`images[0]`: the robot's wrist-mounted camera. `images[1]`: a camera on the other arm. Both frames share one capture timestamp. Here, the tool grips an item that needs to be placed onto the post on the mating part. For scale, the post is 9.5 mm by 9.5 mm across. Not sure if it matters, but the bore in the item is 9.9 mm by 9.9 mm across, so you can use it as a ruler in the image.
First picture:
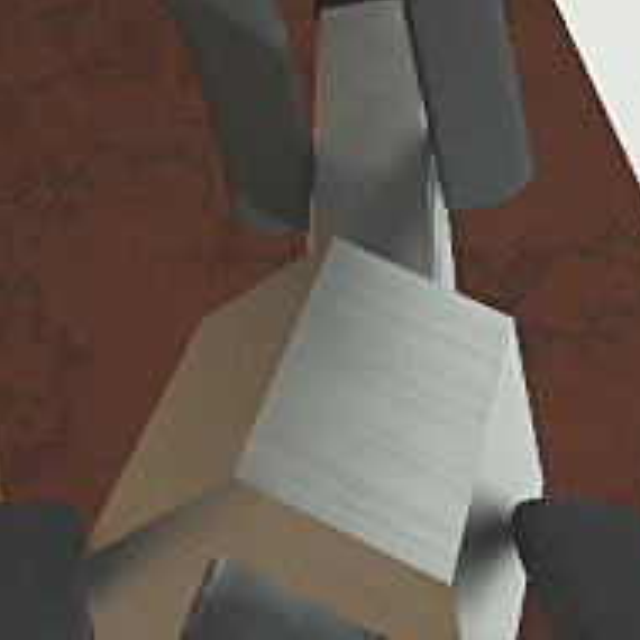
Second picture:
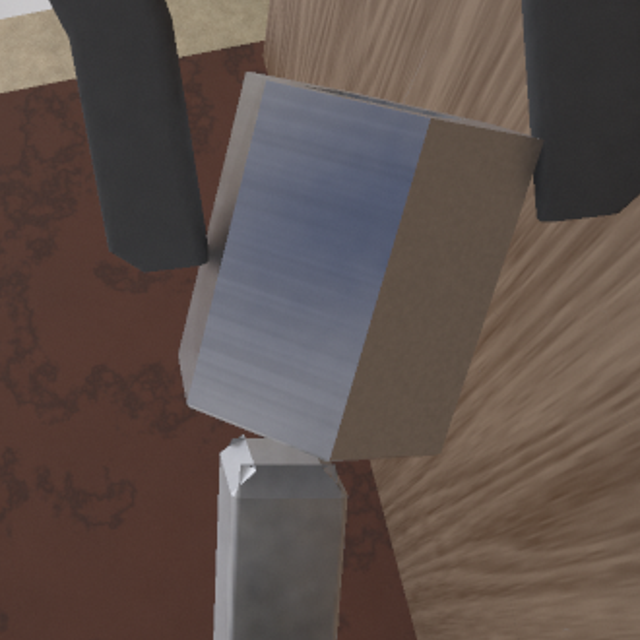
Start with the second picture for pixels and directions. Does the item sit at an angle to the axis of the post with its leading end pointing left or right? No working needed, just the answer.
Left
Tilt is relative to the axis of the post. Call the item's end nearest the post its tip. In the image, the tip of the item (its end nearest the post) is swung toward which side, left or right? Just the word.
left
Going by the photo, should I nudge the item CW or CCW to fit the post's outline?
Nudge it 31° CCW.
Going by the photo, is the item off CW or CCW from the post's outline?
It's off 31° CW.
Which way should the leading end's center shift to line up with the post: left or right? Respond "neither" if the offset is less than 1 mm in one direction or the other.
Left
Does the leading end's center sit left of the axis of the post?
No
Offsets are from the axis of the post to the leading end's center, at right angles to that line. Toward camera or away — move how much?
4.5 mm away from the camera.
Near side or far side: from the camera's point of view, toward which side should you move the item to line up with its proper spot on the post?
Far side
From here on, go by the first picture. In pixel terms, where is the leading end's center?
(369, 396)
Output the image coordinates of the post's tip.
(388, 405)
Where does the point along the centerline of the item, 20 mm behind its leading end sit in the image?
(293, 618)
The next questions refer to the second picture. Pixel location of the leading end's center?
(300, 404)
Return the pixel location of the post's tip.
(282, 451)
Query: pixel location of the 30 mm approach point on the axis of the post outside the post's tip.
(301, 87)
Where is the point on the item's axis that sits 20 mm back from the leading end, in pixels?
(371, 153)
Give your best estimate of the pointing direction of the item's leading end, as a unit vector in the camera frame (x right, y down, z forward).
[-0.20, 0.94, 0.29]
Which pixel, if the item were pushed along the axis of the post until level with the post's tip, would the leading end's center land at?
(296, 474)
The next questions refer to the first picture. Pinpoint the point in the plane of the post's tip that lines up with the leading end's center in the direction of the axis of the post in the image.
(368, 343)
